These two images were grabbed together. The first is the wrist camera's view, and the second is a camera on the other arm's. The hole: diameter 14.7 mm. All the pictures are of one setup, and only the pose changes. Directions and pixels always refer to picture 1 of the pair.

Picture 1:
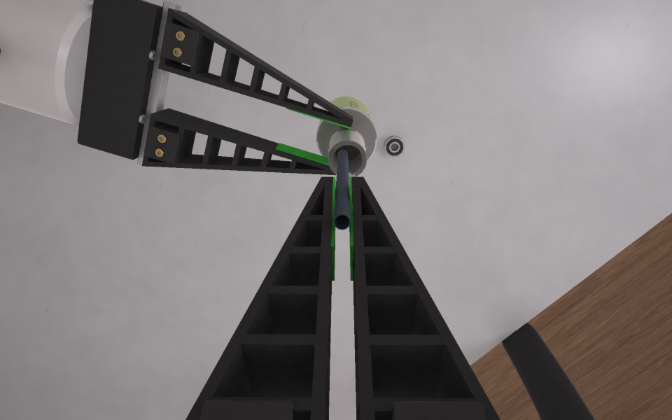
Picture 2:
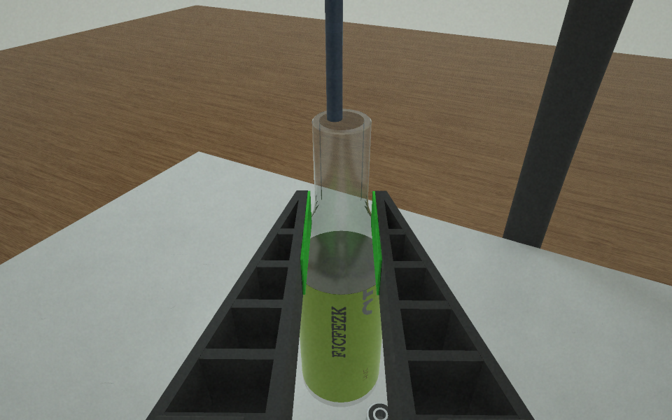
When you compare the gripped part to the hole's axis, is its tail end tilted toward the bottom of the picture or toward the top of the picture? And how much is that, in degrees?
0°
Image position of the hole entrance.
[347, 159]
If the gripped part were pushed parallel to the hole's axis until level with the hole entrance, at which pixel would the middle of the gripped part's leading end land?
[342, 153]

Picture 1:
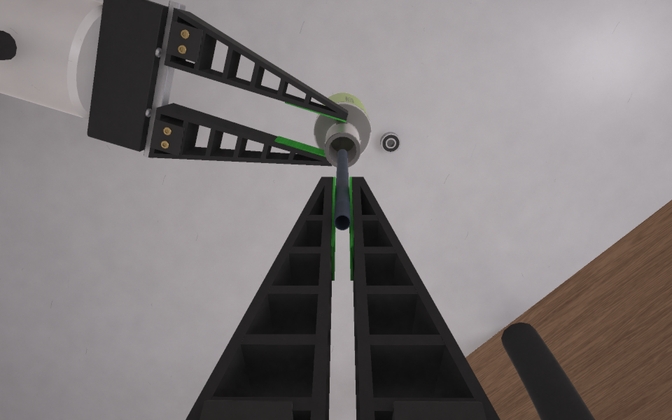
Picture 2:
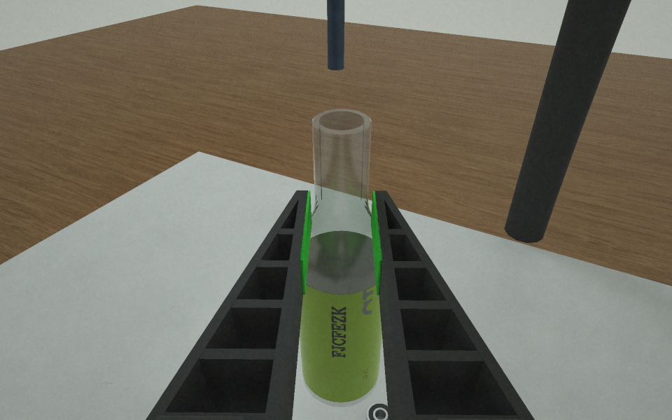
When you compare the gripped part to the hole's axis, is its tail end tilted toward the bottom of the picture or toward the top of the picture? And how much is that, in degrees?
0°
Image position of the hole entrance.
[342, 150]
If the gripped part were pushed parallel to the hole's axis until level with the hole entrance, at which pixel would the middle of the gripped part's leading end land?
[342, 146]

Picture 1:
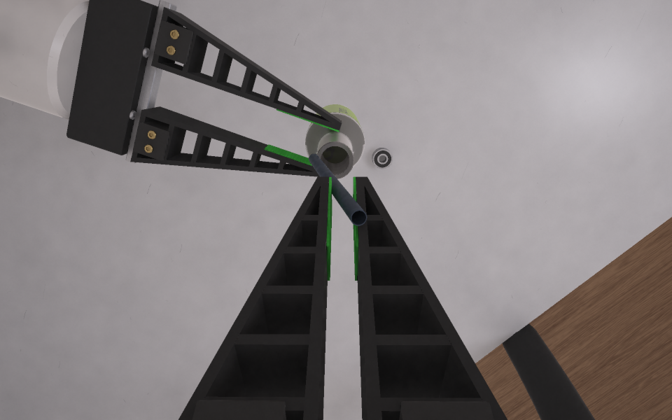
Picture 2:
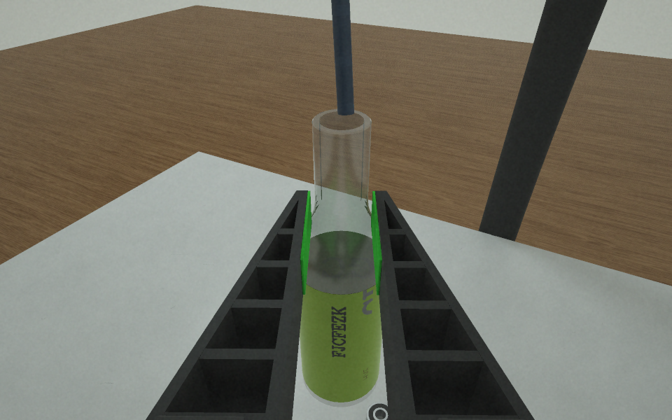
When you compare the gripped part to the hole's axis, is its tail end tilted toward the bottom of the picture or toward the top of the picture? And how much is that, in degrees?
0°
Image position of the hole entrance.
[334, 160]
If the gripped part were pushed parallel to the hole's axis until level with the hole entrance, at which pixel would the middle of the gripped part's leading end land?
[314, 156]

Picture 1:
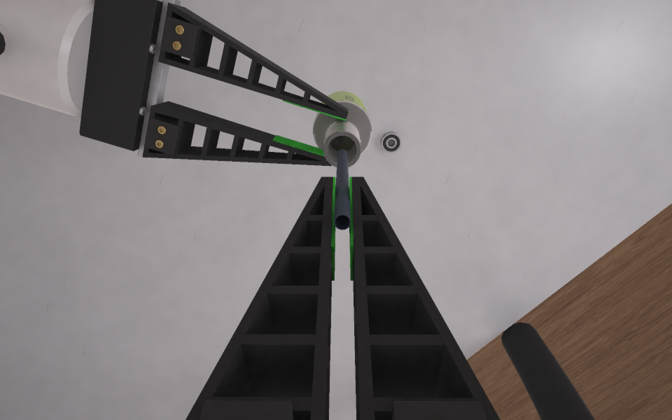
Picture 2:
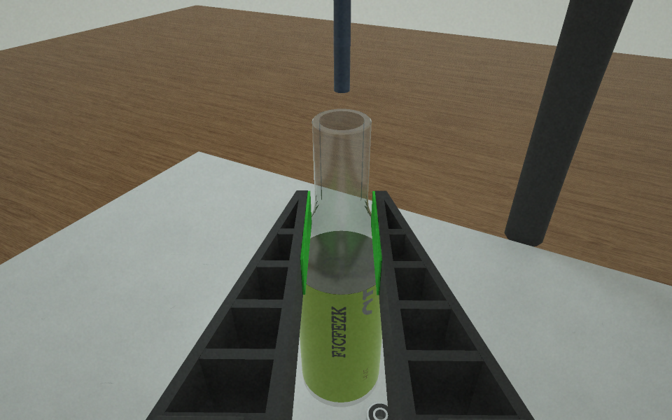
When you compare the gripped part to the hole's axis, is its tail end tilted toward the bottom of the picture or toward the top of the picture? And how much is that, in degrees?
0°
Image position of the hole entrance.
[342, 150]
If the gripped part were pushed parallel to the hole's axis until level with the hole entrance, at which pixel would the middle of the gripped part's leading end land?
[342, 150]
